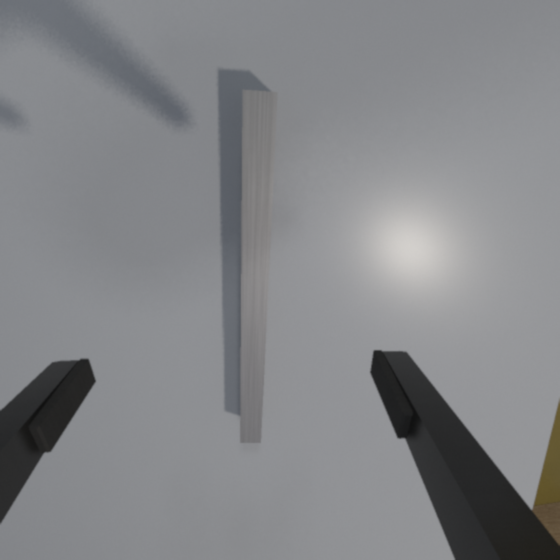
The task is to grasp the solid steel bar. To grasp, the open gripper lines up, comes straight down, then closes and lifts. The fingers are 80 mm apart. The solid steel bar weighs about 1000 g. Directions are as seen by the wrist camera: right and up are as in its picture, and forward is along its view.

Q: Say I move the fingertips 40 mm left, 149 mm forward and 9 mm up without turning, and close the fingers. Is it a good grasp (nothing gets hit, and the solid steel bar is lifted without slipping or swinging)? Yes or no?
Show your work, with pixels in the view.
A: Open fingertips: [153, 301] and [261, 299]
Their height above the table: 9 mm
Way in: a finger hits the solid steel bar at [264, 307].
Answer: No

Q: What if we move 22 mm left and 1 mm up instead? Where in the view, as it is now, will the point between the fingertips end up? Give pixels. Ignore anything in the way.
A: [158, 362]

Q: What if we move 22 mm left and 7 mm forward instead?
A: [167, 359]

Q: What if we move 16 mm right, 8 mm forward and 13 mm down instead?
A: [289, 399]

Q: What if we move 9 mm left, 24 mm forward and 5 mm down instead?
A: [220, 360]

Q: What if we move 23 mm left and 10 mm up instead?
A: [156, 329]

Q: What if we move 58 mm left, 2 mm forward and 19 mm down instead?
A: [37, 428]
